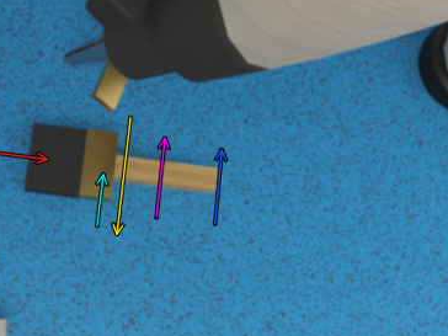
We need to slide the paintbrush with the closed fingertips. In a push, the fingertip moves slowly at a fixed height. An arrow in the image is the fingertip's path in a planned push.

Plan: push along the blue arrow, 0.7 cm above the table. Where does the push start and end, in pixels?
From [215, 224] to [221, 150]

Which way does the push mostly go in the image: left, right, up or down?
up

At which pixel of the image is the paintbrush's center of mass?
[104, 166]

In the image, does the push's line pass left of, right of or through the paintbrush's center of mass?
Right of it

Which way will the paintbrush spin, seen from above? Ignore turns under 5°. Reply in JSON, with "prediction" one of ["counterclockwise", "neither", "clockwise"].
{"prediction": "counterclockwise"}
